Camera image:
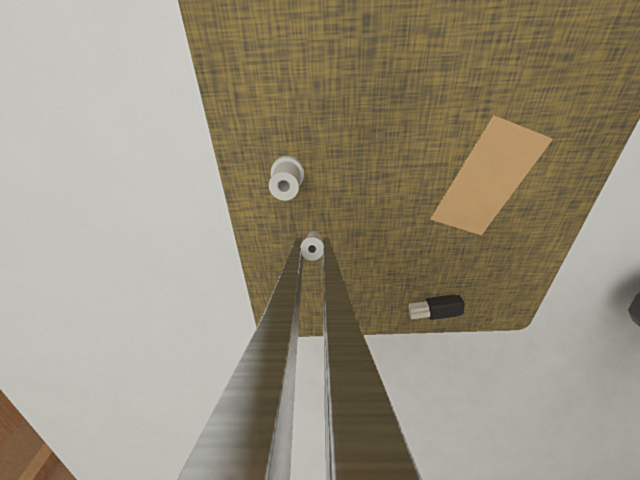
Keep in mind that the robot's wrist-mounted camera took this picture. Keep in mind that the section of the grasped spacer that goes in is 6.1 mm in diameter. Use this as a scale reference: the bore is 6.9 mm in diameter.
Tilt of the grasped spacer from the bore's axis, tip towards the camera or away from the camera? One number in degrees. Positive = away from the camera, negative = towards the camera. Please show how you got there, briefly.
Tip at [314, 238]
20 mm back along its center line: [312, 245]
If it were straight, that would be at [313, 265]
The difference has a component of 16.9 px towards the camera
At about 2.17 px/mm, that's 16.9 / 2.17 = 7.8 mm
Its back end leans asin(7.8 / 20) = 23° that way, so its tip points away from the camera
Final answer: 23
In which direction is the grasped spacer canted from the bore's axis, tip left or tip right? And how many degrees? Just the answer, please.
right, 5 deg
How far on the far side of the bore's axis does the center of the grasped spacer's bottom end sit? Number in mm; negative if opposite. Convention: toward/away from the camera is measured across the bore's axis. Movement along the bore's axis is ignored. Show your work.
Tip at [314, 238], bore at [283, 186]
Gap along the axis ≈ 41.0 mm
Pushed straight in, it lands at [315, 200]
Its miss has a component of 8.2 px away from the camera
Scale that way ≈ 1.66 px/mm
Offset = 8.2 / 1.66 = 4.9 mm
Final answer: 4.9
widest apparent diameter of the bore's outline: 13 px
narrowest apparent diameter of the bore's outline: 11 px
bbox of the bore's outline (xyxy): [277, 180, 289, 192]
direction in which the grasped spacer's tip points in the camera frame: [0.00, -0.15, 0.99]
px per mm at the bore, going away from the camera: 1.7
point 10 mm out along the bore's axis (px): [281, 193]
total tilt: 23 deg
